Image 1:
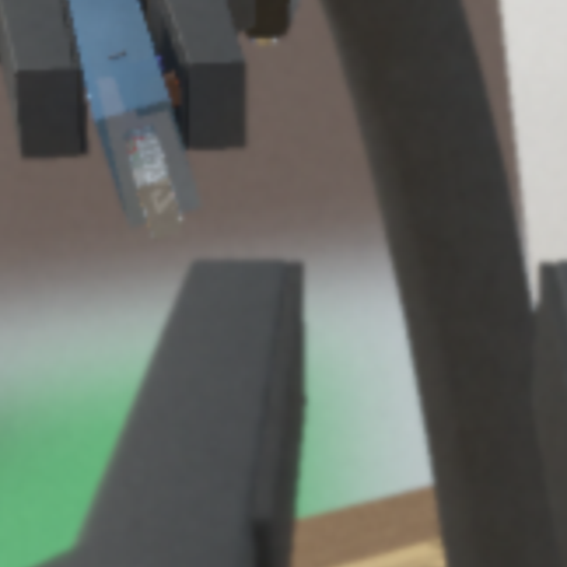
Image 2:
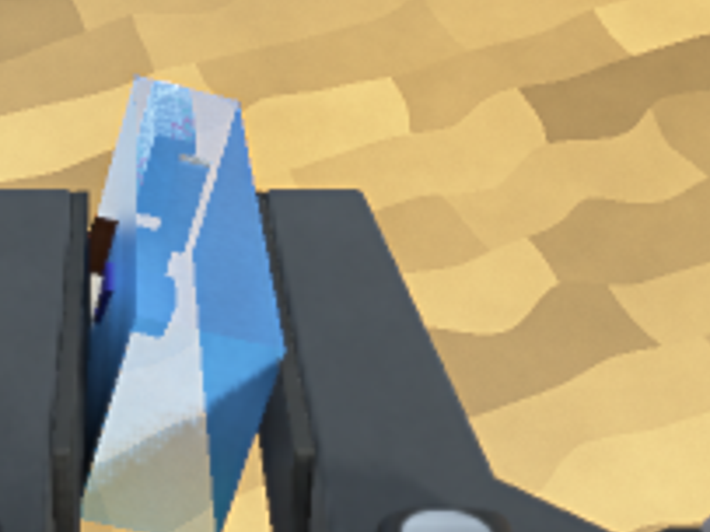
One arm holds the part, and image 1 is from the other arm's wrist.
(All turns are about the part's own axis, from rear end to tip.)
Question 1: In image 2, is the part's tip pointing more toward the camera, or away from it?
away
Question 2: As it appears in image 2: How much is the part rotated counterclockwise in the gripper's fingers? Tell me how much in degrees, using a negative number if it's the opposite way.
-15
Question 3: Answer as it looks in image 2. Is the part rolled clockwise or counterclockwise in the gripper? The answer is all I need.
clockwise
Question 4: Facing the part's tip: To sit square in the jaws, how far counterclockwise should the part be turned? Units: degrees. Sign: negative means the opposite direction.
-15
